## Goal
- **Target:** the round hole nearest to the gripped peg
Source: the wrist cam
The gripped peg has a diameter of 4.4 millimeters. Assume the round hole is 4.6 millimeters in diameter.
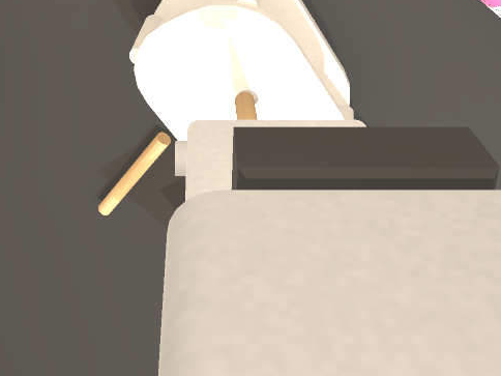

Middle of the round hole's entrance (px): (248, 98)
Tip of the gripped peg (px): (244, 100)
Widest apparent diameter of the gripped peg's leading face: 19 px
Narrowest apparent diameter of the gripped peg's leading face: 17 px
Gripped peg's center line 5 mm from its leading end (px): (245, 110)
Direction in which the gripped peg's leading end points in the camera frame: [0.00, -0.44, 0.90]
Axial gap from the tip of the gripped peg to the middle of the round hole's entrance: 2 mm
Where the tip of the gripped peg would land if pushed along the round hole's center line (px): (245, 94)
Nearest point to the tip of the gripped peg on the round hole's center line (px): (246, 104)
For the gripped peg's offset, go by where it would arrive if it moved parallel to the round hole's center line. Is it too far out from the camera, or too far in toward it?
Too far in toward the camera, 1 mm.
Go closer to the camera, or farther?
Farther.
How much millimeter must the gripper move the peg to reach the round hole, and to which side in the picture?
1 mm to the right
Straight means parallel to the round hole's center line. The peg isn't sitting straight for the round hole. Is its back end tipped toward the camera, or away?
Toward
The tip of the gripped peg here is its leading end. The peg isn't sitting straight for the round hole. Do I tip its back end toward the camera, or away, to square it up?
Away
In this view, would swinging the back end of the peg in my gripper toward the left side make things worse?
No
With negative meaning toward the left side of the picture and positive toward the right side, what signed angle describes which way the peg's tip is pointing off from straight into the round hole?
-9°
